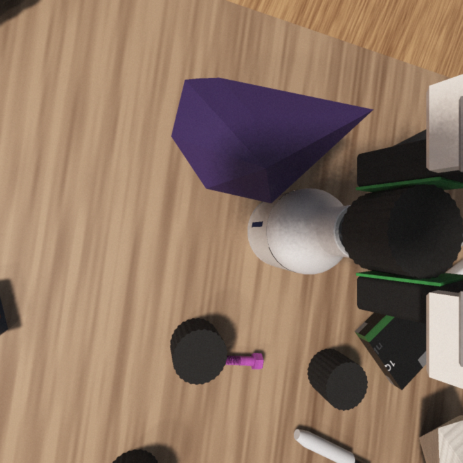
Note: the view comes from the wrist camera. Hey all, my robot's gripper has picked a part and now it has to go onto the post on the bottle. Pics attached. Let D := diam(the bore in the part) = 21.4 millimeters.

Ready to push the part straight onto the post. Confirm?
Yes. It's lined up and straight, so slide it straight on.
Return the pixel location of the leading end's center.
[375, 231]
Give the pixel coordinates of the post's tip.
[358, 231]
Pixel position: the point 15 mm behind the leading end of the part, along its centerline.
[411, 231]
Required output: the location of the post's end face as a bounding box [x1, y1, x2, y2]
[334, 204, 380, 258]
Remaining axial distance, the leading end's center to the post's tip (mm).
9 mm
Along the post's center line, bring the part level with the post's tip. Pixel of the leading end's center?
[358, 231]
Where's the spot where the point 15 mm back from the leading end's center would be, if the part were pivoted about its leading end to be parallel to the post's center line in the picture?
[411, 231]
